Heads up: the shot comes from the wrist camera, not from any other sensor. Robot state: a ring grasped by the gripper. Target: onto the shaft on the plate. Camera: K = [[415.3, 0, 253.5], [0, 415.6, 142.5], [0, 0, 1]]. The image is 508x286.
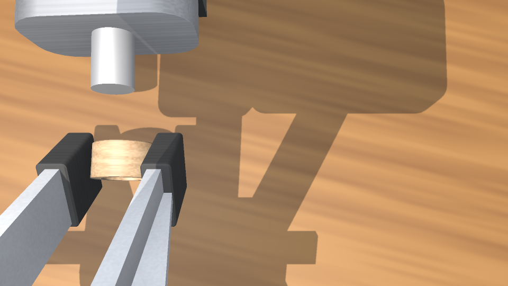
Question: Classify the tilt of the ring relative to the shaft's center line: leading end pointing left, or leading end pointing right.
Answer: right
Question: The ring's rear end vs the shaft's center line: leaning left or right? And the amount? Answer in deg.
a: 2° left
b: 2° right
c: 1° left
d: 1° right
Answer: a
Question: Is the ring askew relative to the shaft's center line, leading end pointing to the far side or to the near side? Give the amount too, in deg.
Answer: 0°
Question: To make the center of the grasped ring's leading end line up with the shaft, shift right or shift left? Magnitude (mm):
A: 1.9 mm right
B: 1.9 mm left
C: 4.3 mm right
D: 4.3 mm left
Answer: D
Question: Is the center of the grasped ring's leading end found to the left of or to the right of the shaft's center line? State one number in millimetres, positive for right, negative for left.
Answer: 4.3
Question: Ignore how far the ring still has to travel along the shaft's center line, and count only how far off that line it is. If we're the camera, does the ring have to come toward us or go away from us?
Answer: toward us
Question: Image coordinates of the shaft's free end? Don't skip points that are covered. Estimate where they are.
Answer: (113, 89)
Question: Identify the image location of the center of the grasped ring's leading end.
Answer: (125, 144)
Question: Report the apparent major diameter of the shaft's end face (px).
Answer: 44 px
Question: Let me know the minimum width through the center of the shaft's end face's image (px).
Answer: 11 px
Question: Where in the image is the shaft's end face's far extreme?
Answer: (113, 94)
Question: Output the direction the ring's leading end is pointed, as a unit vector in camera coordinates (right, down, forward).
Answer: [0.00, -0.99, 0.15]
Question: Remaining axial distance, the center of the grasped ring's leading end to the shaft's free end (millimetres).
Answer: 18.2 mm
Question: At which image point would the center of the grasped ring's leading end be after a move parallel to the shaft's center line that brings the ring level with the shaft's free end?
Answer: (126, 92)
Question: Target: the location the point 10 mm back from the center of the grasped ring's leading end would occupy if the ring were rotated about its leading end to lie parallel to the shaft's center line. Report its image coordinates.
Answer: (125, 174)
